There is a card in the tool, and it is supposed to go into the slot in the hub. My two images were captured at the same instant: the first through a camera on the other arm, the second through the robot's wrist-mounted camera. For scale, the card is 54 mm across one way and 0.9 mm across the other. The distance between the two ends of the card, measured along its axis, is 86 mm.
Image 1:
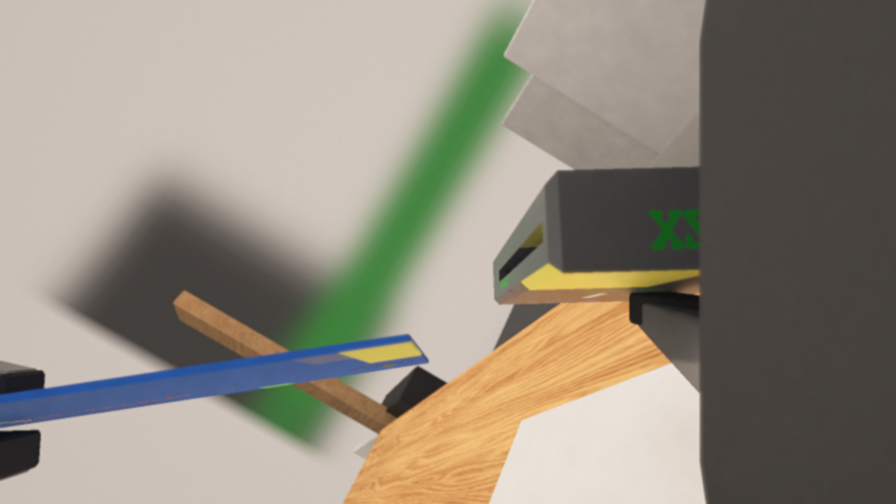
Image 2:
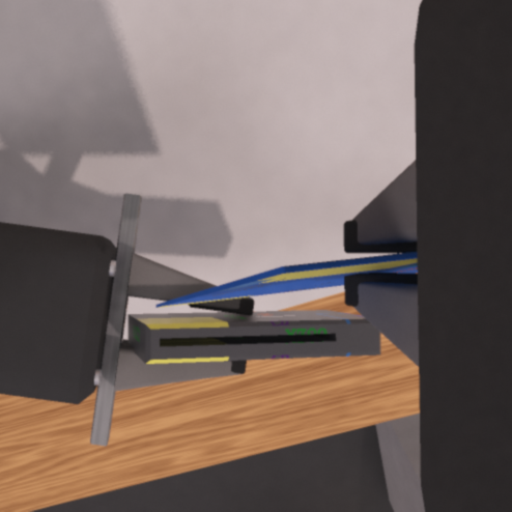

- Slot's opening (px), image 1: (514, 260)
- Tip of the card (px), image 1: (422, 352)
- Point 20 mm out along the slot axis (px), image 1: (393, 263)
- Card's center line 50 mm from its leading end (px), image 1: (92, 402)
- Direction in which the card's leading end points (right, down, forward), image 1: [0.99, -0.14, 0.03]
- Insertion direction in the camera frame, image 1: [1.00, -0.03, 0.01]
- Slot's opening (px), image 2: (250, 339)
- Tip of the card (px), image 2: (252, 294)
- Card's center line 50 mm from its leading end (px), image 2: (341, 276)
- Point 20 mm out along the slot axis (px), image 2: (276, 349)
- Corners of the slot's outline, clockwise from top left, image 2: (159, 338), (336, 333), (336, 341), (159, 346)
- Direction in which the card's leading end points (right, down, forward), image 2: [-0.18, 0.14, 0.97]
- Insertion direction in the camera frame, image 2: [-0.19, 0.02, 0.98]
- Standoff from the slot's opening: 15 mm
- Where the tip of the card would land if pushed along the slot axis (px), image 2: (234, 292)
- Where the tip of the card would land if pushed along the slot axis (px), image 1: (522, 350)

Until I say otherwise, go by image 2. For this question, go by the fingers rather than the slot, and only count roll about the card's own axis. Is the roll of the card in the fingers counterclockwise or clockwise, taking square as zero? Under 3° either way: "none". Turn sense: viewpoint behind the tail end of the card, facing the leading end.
Counterclockwise

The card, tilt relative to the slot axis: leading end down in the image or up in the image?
Down

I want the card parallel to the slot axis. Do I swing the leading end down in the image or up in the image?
Up

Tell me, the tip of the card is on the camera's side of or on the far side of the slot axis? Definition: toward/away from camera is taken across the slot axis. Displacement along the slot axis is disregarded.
Camera's side

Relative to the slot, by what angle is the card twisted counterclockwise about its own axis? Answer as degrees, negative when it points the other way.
6

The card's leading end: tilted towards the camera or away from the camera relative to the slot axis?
Away

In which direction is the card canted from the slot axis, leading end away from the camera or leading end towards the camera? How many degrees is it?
Away, 2°
